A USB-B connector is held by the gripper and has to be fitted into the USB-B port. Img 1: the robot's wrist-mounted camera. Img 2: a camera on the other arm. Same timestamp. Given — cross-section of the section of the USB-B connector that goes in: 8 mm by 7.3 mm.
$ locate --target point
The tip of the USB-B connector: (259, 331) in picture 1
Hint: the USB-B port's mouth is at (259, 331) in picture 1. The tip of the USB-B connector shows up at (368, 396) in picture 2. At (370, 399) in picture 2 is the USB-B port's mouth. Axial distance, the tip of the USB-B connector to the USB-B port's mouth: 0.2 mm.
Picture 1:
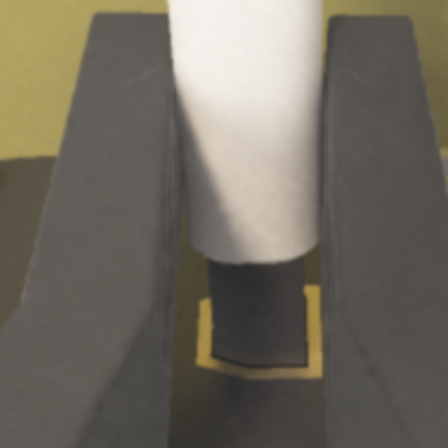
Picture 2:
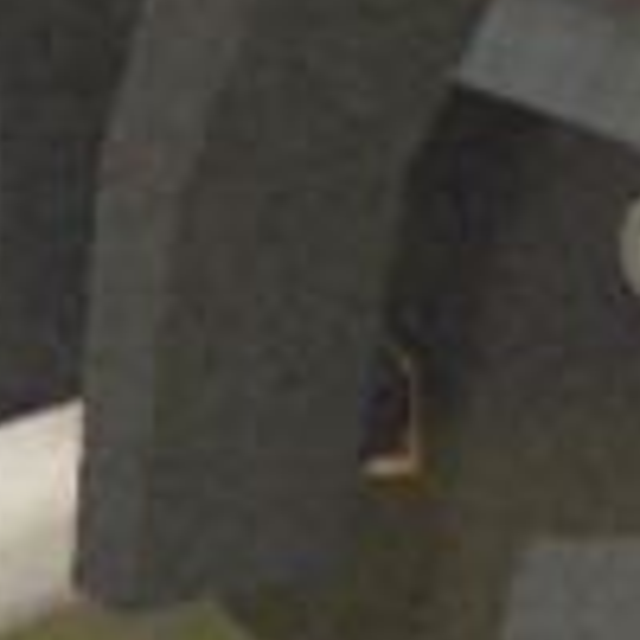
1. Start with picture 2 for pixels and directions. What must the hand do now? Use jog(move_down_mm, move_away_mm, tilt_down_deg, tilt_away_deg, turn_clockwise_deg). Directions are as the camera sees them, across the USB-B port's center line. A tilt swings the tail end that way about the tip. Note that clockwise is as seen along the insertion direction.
jog(0.2, 0.1, 0, 0, 0)
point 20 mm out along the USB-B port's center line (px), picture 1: (251, 135)
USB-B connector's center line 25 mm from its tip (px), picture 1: (249, 80)
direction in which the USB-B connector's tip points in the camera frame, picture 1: [0.03, 0.79, 0.62]
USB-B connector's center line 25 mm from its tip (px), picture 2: (72, 502)
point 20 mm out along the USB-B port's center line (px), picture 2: (137, 482)
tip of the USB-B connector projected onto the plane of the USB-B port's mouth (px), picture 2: (370, 396)
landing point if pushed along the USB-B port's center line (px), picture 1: (259, 333)
